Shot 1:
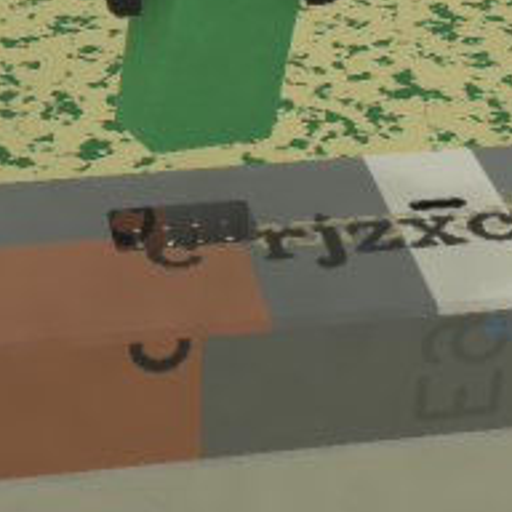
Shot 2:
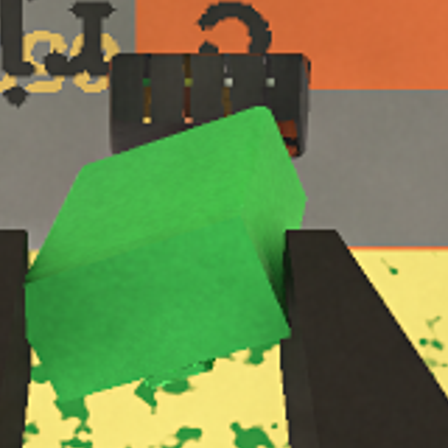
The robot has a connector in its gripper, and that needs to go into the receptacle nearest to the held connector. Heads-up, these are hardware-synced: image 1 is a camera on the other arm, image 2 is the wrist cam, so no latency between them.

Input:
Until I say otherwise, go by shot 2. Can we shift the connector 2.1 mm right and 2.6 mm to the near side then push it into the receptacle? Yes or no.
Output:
No. Swing the connector's back end 10° right, pivoting on its leading end. Turn it 23° clockwise, as seen from its back end. Then make that move, and slide it straight in.

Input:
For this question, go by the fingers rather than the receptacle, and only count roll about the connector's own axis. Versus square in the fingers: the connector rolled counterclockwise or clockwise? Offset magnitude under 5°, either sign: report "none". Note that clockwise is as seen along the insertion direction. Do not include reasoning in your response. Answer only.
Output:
Counterclockwise

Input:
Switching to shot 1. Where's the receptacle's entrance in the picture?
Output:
(183, 225)

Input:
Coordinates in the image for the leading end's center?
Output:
(193, 128)

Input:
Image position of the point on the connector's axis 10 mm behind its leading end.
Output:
(205, 60)

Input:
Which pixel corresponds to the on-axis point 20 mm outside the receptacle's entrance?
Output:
(182, 93)

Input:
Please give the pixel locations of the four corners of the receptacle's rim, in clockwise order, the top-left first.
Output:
(105, 210), (246, 199), (262, 240), (115, 252)

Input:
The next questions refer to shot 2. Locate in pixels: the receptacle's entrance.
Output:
(208, 106)

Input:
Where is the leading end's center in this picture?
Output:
(192, 185)

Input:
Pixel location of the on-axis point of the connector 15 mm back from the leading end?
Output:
(167, 255)

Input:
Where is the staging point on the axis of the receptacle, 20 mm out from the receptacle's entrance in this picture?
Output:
(214, 187)

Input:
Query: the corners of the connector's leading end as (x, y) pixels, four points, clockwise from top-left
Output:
(76, 167), (267, 101), (310, 203), (122, 263)

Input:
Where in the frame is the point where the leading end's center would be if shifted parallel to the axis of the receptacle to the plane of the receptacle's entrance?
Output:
(190, 131)

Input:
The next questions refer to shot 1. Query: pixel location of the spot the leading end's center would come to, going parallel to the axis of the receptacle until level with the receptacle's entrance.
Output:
(193, 214)
